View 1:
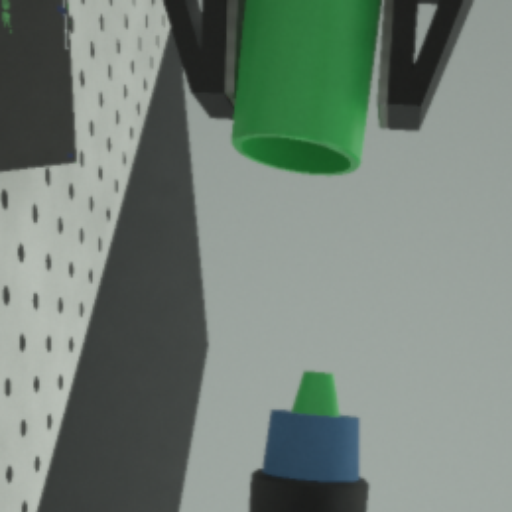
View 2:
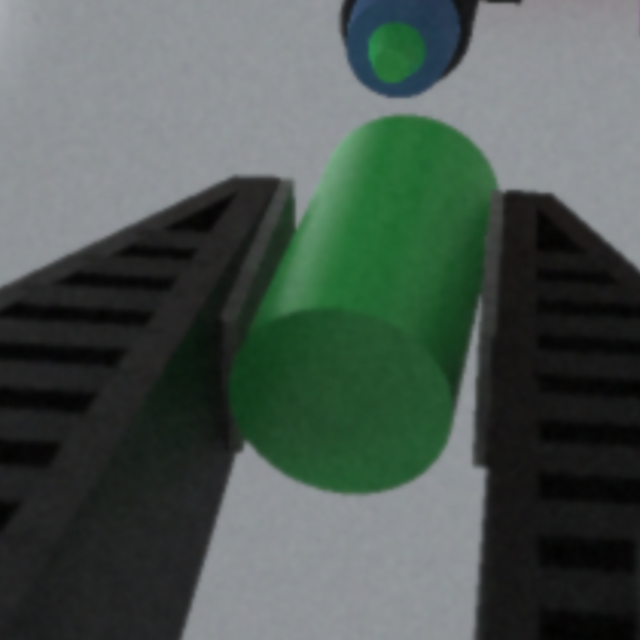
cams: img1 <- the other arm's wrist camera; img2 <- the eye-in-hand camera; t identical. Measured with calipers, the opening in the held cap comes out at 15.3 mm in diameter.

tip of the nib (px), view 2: [390, 66]
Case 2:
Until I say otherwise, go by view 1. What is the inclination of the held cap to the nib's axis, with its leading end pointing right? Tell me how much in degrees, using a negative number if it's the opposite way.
-3
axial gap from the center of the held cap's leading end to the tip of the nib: 28 mm
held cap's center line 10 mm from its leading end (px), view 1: [305, 77]
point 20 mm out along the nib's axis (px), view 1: [330, 221]
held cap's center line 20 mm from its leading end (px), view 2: [376, 299]
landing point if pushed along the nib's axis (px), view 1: [281, 368]
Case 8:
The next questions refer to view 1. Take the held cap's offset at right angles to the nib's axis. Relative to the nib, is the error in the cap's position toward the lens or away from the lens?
Away from the lens
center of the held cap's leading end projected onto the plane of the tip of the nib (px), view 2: [438, 92]
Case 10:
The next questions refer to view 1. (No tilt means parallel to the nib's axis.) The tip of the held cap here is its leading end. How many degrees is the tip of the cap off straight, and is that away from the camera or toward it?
2°, toward the camera
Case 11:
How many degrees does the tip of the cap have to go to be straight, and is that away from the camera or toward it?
2°, away from the camera
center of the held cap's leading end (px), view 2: [411, 194]
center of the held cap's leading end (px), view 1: [296, 156]
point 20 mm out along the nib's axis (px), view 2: [367, 131]
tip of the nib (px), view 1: [318, 372]
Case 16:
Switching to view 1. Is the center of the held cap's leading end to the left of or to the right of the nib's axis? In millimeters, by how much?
left, 5 mm
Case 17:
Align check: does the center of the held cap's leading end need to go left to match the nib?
no
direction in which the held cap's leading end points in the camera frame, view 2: [0.12, -0.48, 0.87]
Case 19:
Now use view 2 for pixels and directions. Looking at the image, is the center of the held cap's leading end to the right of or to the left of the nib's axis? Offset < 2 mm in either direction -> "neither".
right
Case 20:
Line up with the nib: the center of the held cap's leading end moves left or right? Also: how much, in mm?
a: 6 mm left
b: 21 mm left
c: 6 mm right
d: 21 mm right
a
